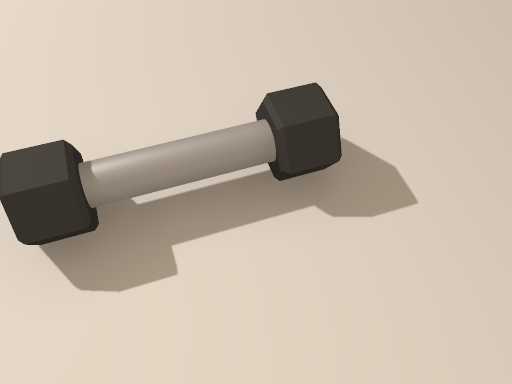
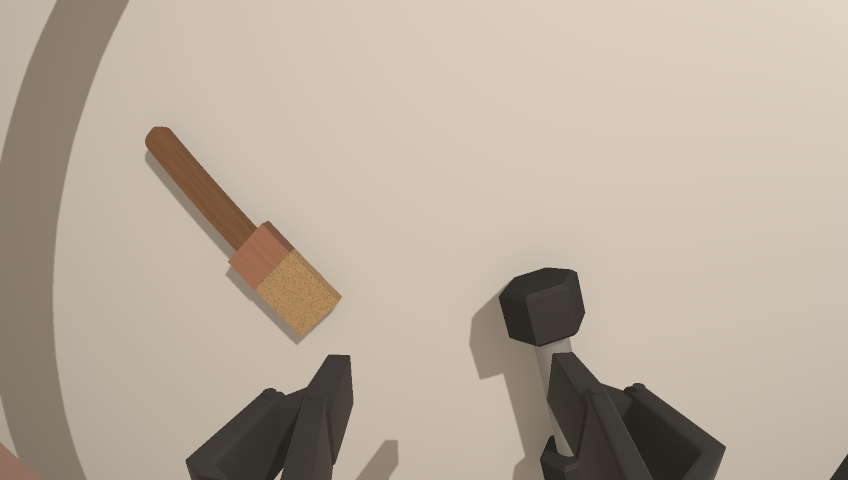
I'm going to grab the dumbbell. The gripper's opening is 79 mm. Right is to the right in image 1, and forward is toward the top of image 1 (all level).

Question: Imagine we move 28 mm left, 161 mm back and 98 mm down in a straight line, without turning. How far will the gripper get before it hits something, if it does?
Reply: All the way
